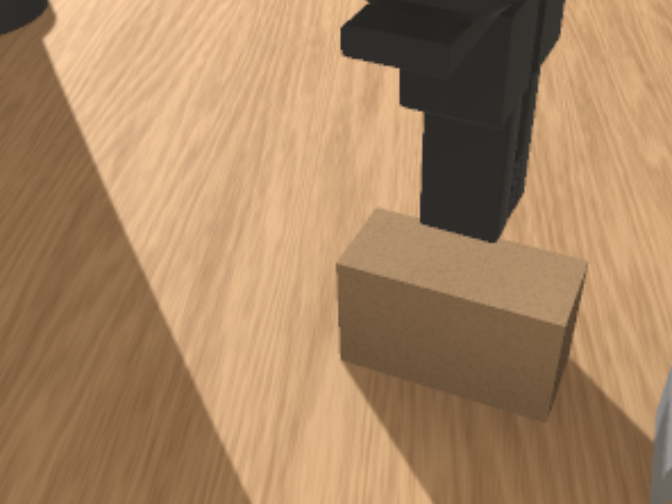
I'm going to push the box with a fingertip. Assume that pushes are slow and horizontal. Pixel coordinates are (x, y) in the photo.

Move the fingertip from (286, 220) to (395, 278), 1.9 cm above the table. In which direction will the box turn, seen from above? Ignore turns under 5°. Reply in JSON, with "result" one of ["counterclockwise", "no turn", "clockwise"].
{"result": "no turn"}
